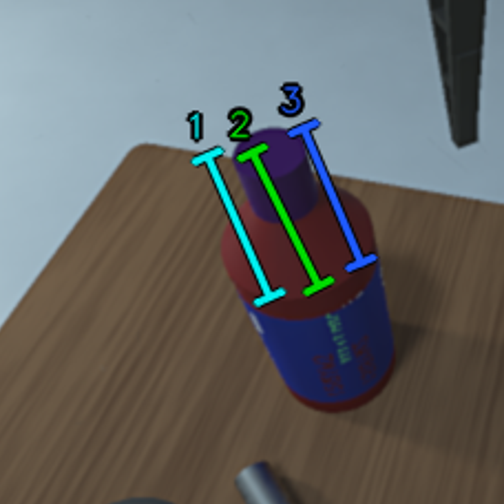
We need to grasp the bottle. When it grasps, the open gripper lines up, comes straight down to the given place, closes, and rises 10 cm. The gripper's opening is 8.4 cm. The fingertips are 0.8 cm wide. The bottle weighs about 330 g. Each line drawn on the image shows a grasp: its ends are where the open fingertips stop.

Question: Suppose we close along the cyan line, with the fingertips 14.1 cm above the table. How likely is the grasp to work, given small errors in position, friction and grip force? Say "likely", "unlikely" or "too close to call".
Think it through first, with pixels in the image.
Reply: Open fingertips: [207, 156] and [269, 297]
Way in: clear.
Between the pads: nothing. They close 0.3 cm to the side of it.
Answer: unlikely
